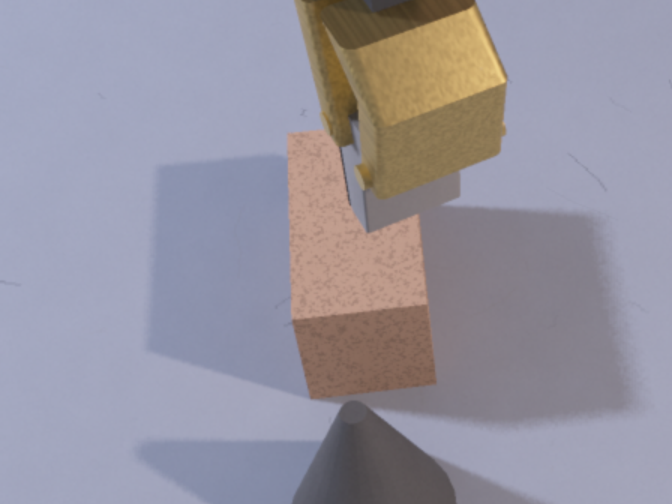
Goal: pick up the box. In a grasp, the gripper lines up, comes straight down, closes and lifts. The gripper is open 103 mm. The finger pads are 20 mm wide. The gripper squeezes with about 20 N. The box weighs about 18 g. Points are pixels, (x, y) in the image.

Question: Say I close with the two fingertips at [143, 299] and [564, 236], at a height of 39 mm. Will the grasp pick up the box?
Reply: No
